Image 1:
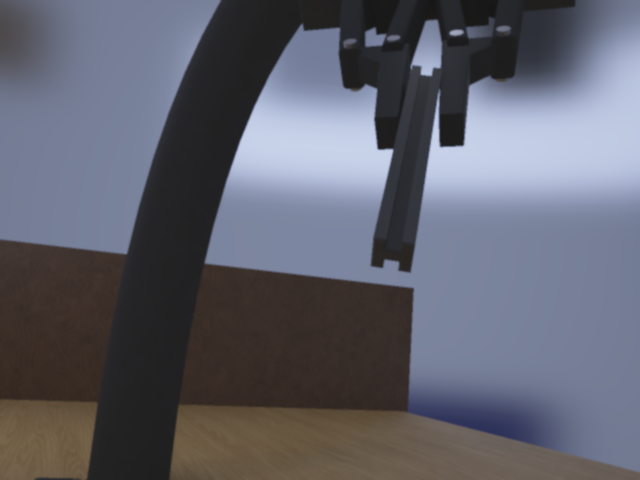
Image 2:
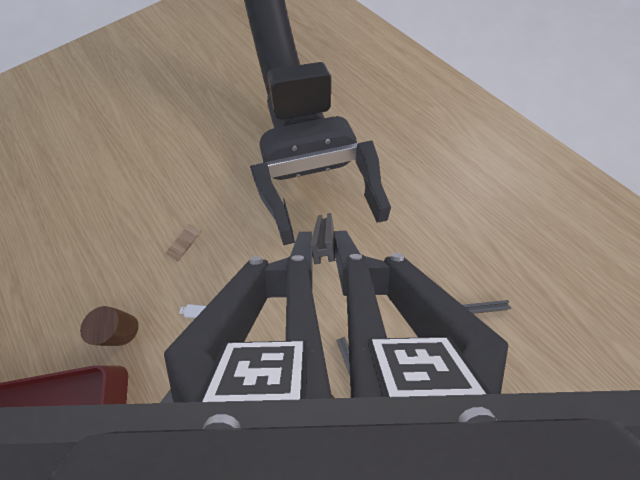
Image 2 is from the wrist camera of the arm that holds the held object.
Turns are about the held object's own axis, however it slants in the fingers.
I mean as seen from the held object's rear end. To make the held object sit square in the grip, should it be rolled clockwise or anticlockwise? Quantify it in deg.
Clockwise, 10°
